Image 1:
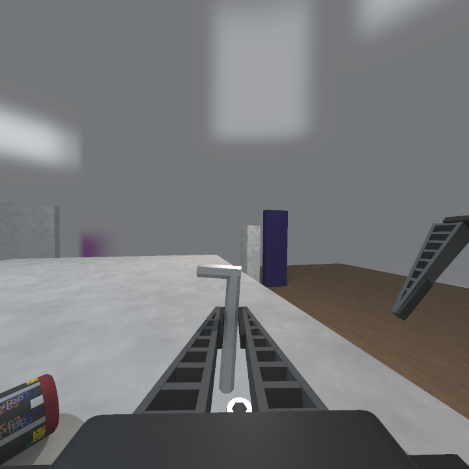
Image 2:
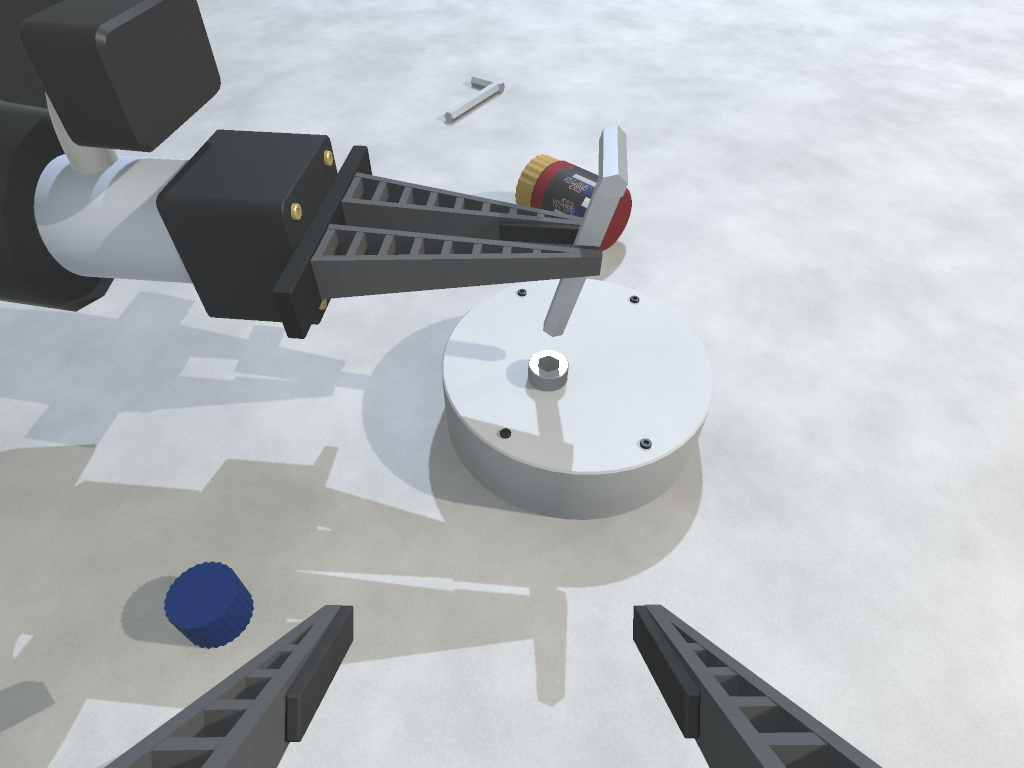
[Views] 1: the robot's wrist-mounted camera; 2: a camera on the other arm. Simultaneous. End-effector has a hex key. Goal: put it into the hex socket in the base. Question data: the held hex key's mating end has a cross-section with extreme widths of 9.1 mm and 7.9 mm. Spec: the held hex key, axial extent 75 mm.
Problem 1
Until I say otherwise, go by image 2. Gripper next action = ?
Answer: Tilt the hex key's top 12 deg left and 4 deg away from the camera, pivoting on its lower end. Shift the hex key 0.6 mm left and 8.1 mm towards the camera. Then slide it straight in.
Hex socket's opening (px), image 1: (239, 408)
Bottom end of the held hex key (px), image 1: (226, 389)
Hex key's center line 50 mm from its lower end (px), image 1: (232, 303)
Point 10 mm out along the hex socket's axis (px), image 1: (239, 392)
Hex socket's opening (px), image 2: (548, 363)
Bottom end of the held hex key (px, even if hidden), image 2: (552, 329)
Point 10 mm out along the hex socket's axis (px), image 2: (549, 345)
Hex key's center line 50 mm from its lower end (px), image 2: (592, 230)
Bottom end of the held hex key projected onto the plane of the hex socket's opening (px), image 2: (551, 349)
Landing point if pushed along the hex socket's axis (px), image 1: (226, 407)
